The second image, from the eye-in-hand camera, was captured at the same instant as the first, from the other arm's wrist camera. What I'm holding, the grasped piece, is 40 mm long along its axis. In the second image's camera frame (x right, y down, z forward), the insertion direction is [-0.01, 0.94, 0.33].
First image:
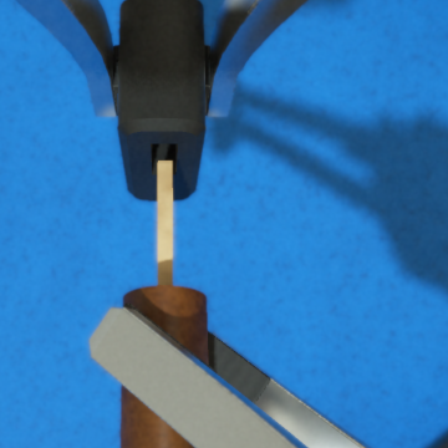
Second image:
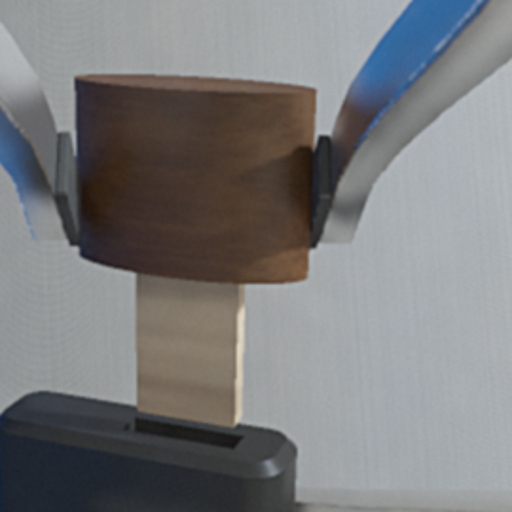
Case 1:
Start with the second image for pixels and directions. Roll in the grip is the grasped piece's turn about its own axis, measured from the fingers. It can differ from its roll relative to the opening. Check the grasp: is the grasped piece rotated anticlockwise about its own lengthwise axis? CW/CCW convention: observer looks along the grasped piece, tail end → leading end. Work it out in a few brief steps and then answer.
Across its leading end, its midline runs from [142, 408] to [235, 424]
Square in the fingers, that would run from [138, 415] to [238, 416]
So it's rolled about 21° clockwise
Answer: No
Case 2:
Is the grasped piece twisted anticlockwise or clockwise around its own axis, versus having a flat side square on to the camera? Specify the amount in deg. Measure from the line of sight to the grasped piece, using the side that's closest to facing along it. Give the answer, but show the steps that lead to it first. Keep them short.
Across its leading end, its midline runs from [142, 408] to [235, 424]
Square to the camera, that would run from [138, 415] to [238, 416]
So it's rolled about 22° clockwise
Answer: Clockwise, 22°
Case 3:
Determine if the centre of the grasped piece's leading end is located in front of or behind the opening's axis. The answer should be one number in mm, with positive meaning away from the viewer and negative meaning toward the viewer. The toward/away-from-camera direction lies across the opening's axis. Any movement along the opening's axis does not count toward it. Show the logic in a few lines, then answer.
The second image: leading end at [188, 416], opening at [182, 432]
The first image: leading end at [164, 173], opening at [164, 160]
Let g be the gap along the axis, d the offset away from the second image's camera, and s the offset to the right in the second image
s ≈ 0.7 mm
In the second image it looks 2.0 mm out along the axis: 0.91 g + 0.42 d = 2.0
In the first image it looks 0.1 mm across the axis (right is positive): -0.93 d - 0.37 s = 0.1
Solving: g = 2.4 mm, d = -0.4 mm
Answer: -0.4
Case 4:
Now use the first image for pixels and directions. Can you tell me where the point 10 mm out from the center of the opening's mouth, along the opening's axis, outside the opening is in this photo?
[164, 222]
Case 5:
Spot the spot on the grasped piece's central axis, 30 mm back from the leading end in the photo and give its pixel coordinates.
[164, 374]
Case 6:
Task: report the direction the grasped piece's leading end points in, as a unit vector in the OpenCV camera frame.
[0.00, -0.96, 0.29]
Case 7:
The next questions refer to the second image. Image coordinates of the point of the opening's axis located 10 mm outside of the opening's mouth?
[183, 357]
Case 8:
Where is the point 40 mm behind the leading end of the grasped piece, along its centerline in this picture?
[191, 87]
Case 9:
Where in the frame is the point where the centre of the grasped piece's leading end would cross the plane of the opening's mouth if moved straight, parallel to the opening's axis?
[188, 433]
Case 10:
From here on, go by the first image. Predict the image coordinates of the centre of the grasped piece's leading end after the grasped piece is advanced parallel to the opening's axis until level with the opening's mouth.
[164, 158]
